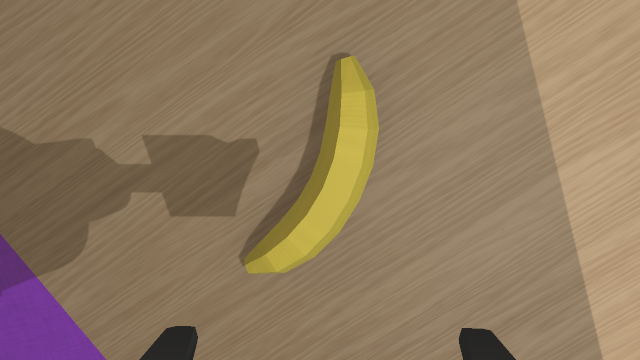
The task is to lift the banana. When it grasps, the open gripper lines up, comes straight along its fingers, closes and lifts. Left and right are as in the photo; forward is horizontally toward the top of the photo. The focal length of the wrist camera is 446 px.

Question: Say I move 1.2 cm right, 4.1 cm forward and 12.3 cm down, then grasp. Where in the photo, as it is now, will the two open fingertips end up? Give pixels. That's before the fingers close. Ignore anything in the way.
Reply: [284, 130] and [418, 130]

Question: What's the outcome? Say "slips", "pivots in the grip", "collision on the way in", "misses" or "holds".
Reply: holds

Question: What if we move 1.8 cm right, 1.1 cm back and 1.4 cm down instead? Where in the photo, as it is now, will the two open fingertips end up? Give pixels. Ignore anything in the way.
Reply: [272, 342] and [505, 343]

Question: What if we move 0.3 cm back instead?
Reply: [197, 342] and [459, 344]

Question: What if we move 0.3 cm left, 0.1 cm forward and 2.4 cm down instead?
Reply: [210, 285] and [429, 287]
